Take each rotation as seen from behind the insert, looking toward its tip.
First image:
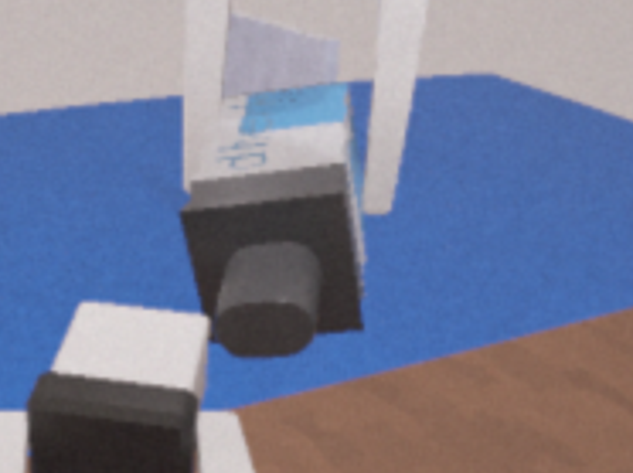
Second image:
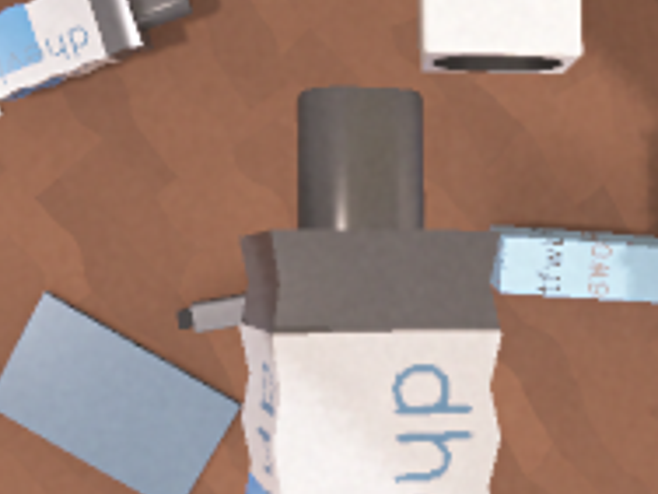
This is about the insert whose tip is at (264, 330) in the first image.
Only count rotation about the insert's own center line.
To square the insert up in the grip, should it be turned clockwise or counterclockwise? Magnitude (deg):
Counterclockwise, 14°
